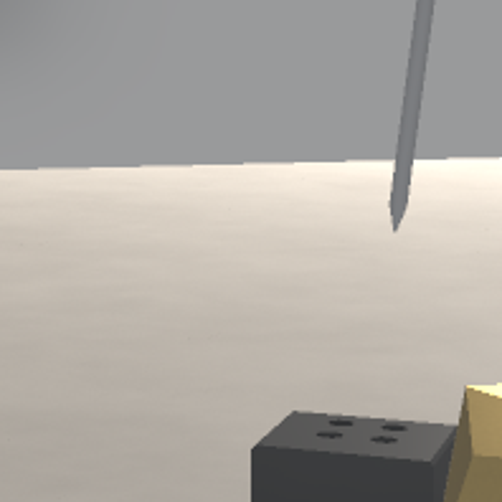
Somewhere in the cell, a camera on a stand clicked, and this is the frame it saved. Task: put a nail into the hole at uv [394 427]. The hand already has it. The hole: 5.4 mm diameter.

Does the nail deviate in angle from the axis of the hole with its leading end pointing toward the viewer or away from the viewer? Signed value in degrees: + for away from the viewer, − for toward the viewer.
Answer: 0
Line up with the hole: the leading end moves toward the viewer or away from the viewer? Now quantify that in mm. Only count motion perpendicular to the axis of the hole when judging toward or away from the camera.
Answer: Unclear from this view: somewhere between 3.0 mm away and 13.0 mm away. I'd look again from closer, or from another side.
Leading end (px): [394, 231]
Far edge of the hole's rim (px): [394, 424]
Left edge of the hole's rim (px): [381, 427]
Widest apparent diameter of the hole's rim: 27 px
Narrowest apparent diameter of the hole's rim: 6 px
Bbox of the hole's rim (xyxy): [381, 424, 407, 431]
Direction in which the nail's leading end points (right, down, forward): [-0.13, 0.99, -0.01]
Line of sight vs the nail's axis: 82°
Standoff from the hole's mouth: 40.4 mm
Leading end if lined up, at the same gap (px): [392, 228]
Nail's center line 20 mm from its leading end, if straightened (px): [393, 132]
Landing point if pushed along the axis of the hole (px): [396, 433]
